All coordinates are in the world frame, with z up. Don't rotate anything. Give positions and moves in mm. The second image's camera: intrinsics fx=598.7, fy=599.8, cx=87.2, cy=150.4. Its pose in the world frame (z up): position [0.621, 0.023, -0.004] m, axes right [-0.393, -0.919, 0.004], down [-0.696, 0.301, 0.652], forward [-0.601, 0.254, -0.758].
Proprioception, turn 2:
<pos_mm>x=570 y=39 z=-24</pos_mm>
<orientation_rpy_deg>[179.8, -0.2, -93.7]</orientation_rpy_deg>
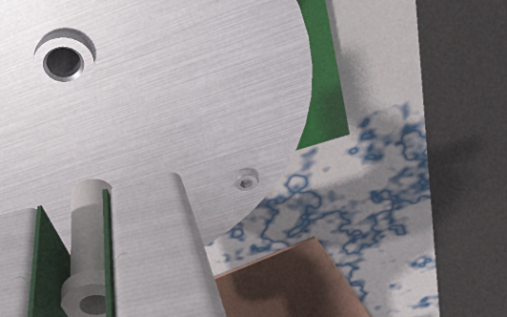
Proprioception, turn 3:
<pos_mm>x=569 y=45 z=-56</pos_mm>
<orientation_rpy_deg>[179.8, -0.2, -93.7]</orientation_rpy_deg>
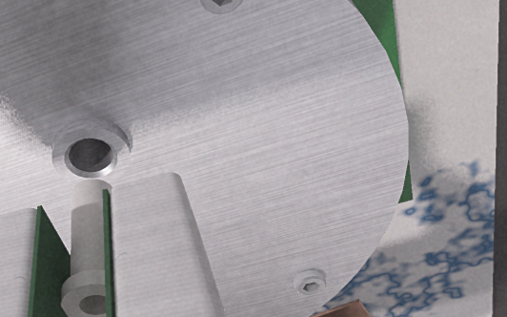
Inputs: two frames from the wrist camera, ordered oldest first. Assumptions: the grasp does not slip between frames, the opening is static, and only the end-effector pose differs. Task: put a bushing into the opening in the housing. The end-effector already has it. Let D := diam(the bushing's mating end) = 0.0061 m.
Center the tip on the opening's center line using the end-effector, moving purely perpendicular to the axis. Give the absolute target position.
x=569 y=45 z=-56
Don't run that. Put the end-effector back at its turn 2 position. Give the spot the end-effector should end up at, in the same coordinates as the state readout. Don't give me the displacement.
x=570 y=39 z=-24
